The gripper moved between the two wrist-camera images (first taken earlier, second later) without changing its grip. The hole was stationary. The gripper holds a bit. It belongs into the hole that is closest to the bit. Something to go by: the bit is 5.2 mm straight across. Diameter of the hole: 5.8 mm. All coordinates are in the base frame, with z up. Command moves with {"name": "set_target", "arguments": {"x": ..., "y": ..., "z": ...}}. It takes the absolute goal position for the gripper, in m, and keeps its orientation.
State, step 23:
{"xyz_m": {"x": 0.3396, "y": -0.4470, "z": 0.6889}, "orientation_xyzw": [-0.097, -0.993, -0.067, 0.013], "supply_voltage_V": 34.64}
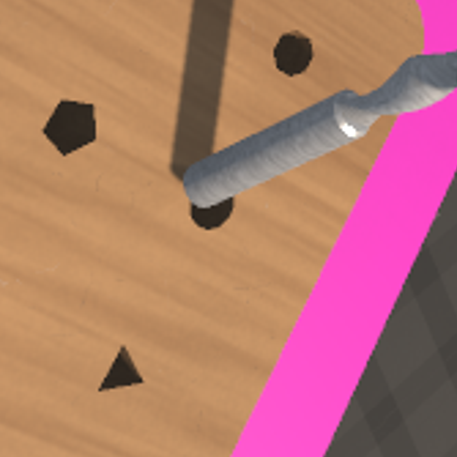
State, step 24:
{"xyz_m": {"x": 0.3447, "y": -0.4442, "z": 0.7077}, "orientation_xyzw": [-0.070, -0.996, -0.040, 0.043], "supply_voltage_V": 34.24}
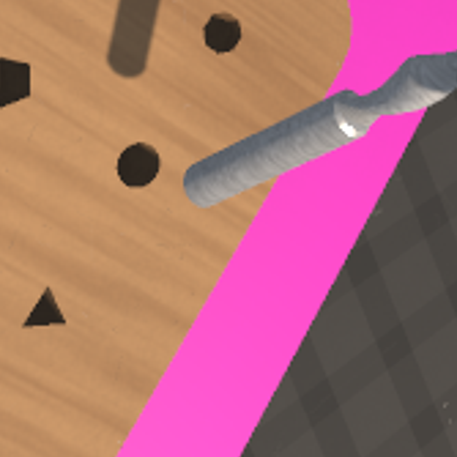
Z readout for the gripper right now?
0.7077 m
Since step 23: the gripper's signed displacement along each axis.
{"x": 0.0051, "y": 0.0028, "z": 0.0188}
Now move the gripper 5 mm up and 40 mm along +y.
{"name": "set_target", "arguments": {"x": 0.3447, "y": -0.4042, "z": 0.7127}}
